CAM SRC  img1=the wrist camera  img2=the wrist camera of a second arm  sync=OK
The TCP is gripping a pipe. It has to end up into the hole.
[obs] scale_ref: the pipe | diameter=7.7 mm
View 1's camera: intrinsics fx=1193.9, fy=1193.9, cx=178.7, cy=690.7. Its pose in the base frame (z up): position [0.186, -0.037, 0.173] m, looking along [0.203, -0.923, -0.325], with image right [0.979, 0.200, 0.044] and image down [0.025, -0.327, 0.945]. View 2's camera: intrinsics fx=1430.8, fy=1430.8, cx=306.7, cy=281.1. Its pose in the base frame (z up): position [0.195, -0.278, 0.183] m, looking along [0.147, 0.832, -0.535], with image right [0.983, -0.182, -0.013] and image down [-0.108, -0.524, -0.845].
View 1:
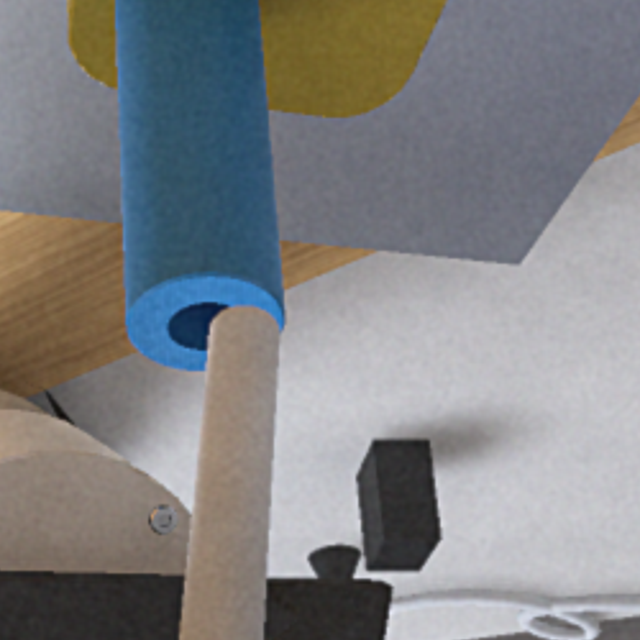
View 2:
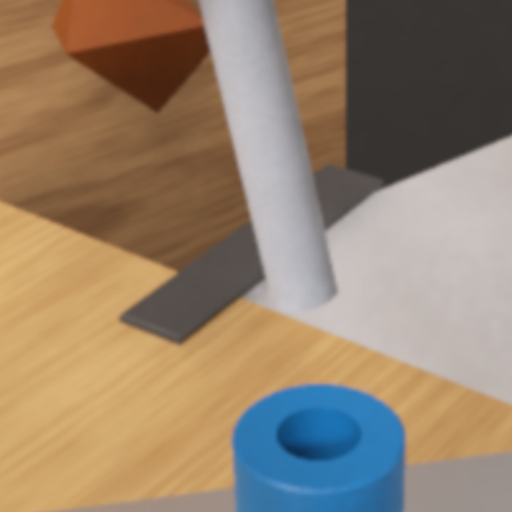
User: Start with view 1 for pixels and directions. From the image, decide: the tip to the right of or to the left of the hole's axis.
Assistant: right
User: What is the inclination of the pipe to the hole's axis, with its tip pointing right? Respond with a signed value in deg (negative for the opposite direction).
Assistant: 6
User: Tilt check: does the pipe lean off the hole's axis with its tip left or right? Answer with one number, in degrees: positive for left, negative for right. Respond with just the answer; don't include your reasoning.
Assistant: -6
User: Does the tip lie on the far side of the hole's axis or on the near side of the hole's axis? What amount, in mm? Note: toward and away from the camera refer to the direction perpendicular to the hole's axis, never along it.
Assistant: 11.9 mm to the near side
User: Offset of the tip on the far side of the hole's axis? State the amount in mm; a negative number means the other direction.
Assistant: -11.9
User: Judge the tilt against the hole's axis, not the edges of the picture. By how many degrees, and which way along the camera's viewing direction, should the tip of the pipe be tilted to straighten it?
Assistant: 13° toward the camera
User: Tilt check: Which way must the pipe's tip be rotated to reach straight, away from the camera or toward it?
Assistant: The tip must be rotated 13° toward the camera.
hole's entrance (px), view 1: (206, 327)
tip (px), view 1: (244, 333)
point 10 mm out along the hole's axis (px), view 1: (210, 398)
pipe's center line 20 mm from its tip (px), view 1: (234, 473)
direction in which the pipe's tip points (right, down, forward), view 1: [0.08, -0.85, 0.51]
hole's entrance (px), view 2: (318, 433)
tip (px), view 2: (305, 296)
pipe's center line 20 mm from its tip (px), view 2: (267, 133)
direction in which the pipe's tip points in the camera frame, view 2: [0.21, 0.90, 0.39]
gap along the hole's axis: 9.9 mm
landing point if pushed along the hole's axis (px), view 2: (306, 366)
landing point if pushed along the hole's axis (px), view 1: (239, 258)
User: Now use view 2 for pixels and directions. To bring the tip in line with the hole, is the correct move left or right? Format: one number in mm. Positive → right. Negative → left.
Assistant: 1.3
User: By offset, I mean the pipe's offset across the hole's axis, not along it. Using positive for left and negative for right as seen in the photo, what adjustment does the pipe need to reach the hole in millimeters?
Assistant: -1.3 mm
